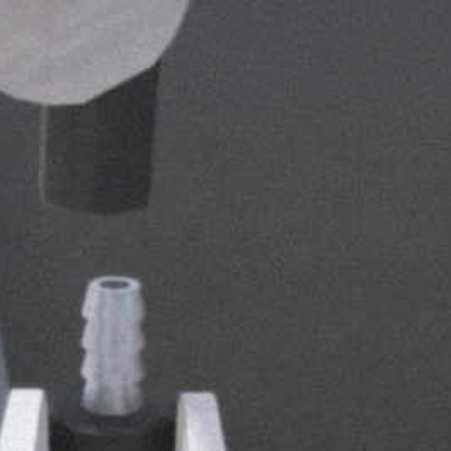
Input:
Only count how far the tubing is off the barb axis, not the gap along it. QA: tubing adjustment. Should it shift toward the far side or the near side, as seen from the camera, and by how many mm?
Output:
Far side, 7.1 mm
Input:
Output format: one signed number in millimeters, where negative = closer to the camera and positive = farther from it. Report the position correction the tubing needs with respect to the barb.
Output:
7.1
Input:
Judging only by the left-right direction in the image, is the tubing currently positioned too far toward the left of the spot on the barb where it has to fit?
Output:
Yes
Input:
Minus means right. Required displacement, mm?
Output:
-1.9 mm
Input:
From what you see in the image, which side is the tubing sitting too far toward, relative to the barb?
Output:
The left
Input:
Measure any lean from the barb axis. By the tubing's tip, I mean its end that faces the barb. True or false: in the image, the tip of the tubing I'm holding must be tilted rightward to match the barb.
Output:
True
